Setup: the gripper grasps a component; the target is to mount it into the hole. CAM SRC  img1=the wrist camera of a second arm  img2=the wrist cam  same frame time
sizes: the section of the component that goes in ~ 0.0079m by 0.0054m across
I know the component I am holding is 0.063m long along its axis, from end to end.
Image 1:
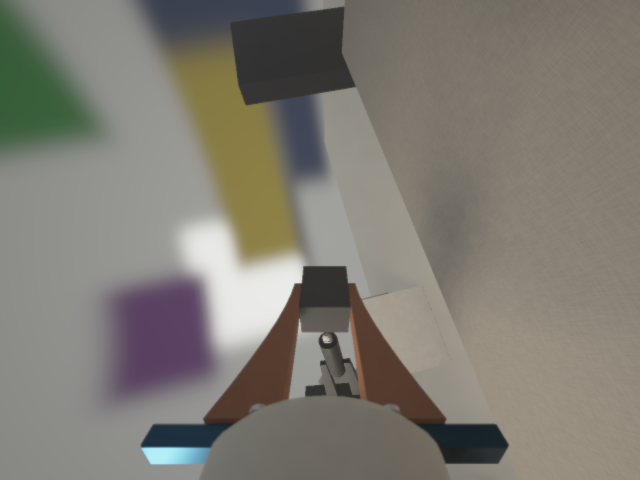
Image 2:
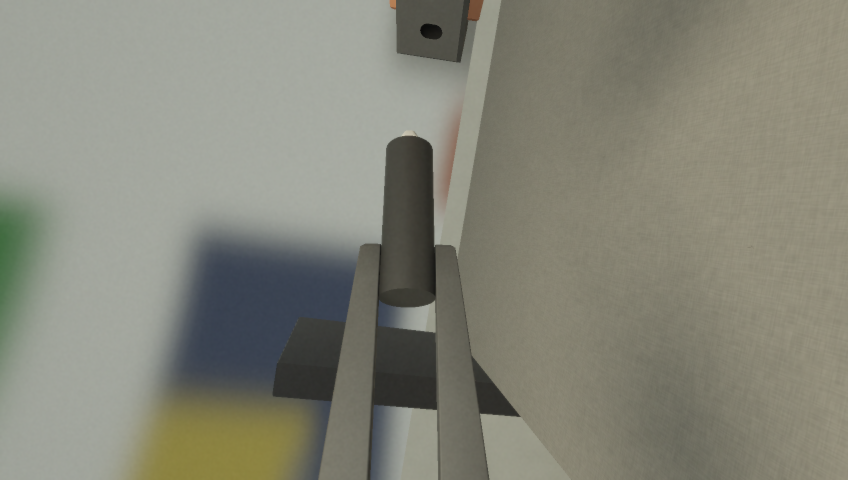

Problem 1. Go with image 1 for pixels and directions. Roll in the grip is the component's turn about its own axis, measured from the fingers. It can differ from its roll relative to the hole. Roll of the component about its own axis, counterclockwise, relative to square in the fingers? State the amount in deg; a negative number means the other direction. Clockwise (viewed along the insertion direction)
0
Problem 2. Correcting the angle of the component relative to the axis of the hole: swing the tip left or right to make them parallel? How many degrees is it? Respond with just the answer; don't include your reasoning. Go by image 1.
10° right
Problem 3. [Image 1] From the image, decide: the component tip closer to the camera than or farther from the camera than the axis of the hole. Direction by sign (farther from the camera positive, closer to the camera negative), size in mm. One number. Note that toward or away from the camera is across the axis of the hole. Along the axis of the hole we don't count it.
8.3
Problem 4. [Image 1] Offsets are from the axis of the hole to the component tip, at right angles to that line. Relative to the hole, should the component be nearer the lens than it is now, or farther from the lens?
Nearer
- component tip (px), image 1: x=326, y=334
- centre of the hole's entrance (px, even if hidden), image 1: x=325, y=308
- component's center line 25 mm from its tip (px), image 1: x=331, y=349
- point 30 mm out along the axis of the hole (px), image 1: x=325, y=332
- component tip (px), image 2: x=409, y=133
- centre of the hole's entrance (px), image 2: x=431, y=31
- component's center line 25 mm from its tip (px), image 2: x=408, y=189
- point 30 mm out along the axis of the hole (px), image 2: x=417, y=82
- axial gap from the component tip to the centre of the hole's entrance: 47.0 mm
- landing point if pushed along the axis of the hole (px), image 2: x=431, y=50
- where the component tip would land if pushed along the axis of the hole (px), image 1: x=326, y=297
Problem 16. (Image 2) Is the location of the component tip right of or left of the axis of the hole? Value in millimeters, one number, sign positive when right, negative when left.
1.9
